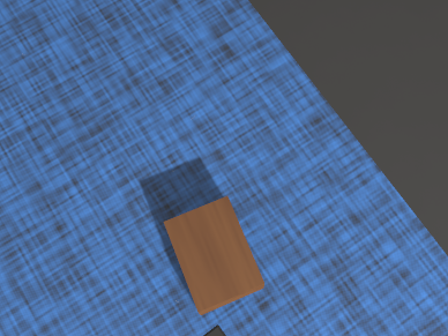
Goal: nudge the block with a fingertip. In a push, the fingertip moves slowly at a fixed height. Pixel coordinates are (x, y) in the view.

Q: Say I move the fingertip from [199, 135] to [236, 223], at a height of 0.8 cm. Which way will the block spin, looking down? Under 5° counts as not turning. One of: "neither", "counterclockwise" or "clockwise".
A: clockwise
